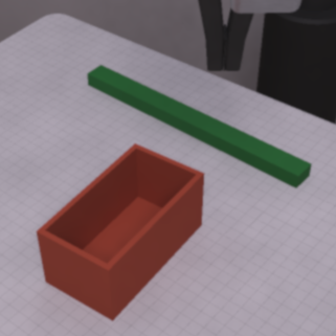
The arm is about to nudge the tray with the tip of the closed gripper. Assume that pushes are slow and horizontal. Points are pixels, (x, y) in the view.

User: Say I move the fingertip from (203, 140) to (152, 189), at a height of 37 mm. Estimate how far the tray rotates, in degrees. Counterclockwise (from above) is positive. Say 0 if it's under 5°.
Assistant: 0
